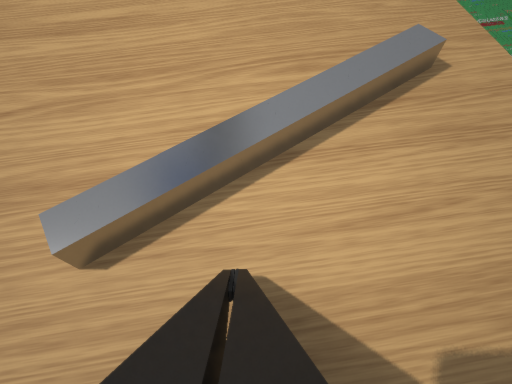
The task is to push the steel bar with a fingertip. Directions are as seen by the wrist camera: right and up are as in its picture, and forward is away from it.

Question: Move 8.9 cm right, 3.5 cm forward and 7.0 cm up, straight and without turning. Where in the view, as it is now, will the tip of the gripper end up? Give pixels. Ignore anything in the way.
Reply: (409, 121)

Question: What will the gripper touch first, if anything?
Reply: Nothing
